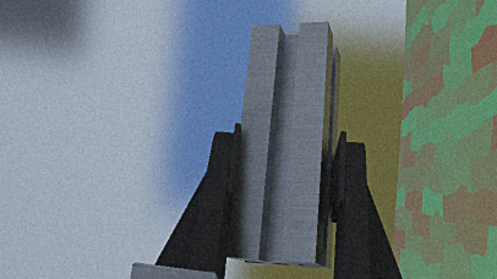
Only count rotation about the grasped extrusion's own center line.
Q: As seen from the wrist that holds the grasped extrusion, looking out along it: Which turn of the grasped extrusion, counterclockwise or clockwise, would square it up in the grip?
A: Clockwise
